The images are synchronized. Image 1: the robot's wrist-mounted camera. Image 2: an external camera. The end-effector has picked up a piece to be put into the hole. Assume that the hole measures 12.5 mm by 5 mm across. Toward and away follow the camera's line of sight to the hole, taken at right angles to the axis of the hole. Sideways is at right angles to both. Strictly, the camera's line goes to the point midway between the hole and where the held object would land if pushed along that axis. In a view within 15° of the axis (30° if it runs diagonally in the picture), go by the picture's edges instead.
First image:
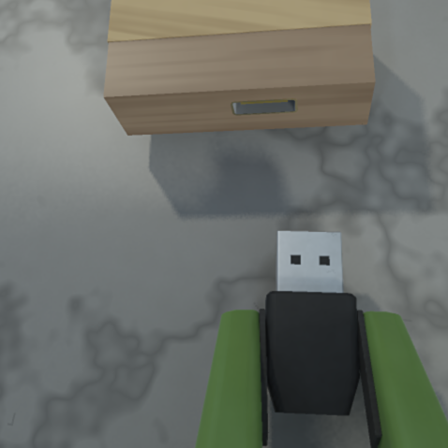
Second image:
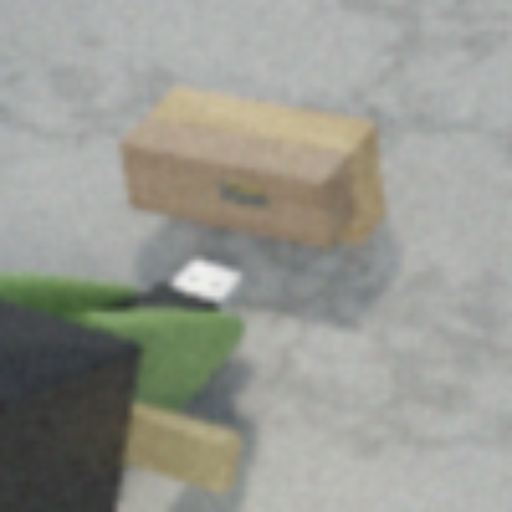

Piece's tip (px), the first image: [308, 233]
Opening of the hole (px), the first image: [264, 107]
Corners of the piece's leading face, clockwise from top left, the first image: [277, 229], [341, 231], [338, 237], [276, 236]
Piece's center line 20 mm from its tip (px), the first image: [310, 341]
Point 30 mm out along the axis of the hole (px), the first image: [265, 249]
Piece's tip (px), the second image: [218, 276]
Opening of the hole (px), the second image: [243, 195]
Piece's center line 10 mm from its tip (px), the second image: [195, 301]
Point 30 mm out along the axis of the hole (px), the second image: [176, 267]
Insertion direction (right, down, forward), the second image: [0.37, -0.51, 0.78]
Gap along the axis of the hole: 26.1 mm
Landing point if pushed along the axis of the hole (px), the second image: [275, 212]
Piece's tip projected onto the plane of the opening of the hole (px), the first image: [303, 112]
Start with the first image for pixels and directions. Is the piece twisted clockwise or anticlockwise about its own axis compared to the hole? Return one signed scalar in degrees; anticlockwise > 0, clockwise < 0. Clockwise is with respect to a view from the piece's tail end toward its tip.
-5.5
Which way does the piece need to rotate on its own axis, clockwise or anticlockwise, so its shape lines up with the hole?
Anticlockwise
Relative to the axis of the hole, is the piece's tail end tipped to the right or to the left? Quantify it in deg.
1.2 deg left
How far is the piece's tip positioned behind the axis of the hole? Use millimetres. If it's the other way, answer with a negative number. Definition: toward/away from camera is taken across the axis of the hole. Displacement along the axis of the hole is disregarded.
3.0
